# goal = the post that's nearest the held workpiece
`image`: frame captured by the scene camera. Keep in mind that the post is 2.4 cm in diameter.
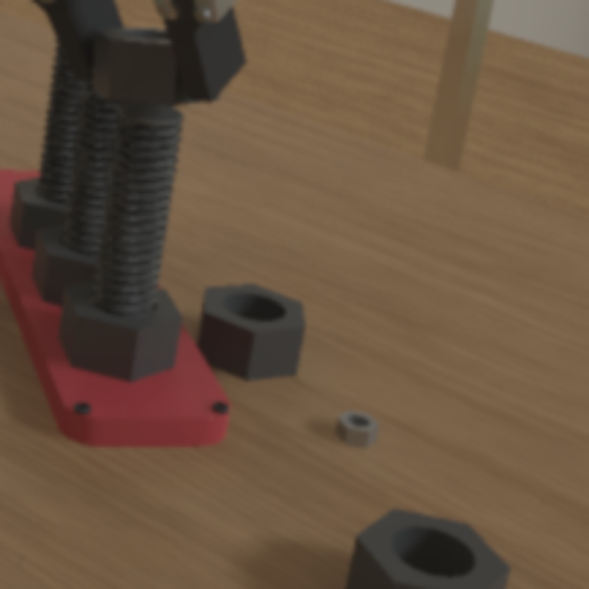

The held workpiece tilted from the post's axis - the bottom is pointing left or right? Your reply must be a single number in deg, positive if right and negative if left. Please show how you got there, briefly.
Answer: Bottom at (154, 94)
20 mm back along its center line: (157, 36)
If it were straight, that would be at (163, 38)
The difference has a component of 5.6 px left
At about 2.97 px/mm, that's 5.6 / 2.97 = 1.9 mm
Its top leans asin(1.9 / 20) = 5° that way, so its bottom points right
Answer: 5
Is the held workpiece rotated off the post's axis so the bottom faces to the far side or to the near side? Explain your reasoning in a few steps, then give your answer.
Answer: If it were straight, the held workpiece would be seen about 73° from end-on
It's seen about 81° from end-on
Its top leans 81 - 73 = 8° to the far side, so its bottom points to the near side
Answer: Near side
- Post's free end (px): (151, 110)
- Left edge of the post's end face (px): (120, 106)
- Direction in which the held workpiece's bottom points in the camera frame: [-0.05, 0.99, 0.14]
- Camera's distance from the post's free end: 52.8 cm
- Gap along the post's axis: 7.9 mm
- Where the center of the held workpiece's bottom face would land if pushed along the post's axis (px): (151, 116)
